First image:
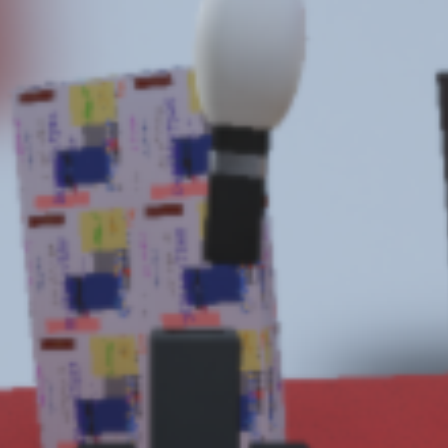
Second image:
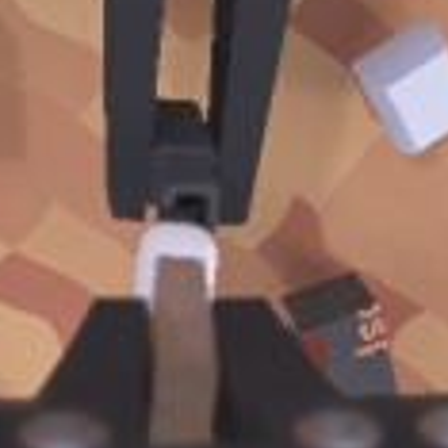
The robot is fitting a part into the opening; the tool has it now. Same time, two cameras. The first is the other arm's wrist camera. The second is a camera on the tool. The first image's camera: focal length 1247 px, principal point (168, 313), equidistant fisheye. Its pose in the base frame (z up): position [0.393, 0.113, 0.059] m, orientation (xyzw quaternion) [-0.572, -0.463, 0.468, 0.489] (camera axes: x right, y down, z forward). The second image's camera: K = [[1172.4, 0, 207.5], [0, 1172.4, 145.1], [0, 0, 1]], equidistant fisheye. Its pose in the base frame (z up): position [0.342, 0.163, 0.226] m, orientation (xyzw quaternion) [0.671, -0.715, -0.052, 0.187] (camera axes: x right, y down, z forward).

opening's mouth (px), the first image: (194, 331)
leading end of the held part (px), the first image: (229, 262)
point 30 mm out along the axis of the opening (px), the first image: (194, 44)
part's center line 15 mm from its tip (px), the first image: (242, 117)
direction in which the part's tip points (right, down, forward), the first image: [-0.08, 0.98, 0.17]
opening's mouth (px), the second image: (190, 210)
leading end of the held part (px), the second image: (173, 224)
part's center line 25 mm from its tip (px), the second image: (176, 276)
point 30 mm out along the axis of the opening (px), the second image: (212, 290)
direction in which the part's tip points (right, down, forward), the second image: [-0.04, -0.23, 0.97]
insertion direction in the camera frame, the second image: [-0.12, -0.34, 0.93]
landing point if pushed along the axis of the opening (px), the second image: (169, 207)
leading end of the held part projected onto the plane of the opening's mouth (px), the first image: (229, 331)

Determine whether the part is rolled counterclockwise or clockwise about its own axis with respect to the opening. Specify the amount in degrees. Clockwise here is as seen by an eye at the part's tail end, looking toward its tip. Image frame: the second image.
Can't tell exactly from this view: probably between 6° clockwise and 23° counterclockwise. A closer look or another angle would help.

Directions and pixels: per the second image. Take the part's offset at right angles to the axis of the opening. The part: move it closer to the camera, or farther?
Farther

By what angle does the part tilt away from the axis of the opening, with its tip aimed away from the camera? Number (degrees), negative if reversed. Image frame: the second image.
7

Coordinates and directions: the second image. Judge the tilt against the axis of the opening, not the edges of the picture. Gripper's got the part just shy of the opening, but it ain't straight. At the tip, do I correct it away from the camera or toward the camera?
Toward

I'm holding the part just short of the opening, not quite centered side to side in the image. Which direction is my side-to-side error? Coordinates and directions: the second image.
Leftward.

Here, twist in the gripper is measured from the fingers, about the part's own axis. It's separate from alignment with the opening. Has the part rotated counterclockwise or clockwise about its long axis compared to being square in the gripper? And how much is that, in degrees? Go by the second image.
Hard to tell from this view: somewhere between 18° clockwise and 11° counterclockwise. A closer look or another angle would help.
